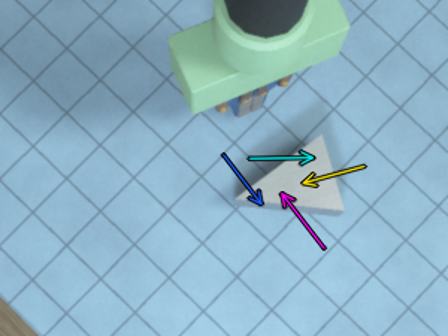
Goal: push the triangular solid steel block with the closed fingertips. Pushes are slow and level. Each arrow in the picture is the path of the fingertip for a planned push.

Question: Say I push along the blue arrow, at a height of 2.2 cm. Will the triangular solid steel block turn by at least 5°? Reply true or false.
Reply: true

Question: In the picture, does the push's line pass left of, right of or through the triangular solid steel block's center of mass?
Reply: Left of it

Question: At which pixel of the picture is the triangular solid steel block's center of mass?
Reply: (298, 184)

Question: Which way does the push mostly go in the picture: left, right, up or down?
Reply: down

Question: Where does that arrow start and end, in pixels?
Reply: From (223, 154) to (261, 203)
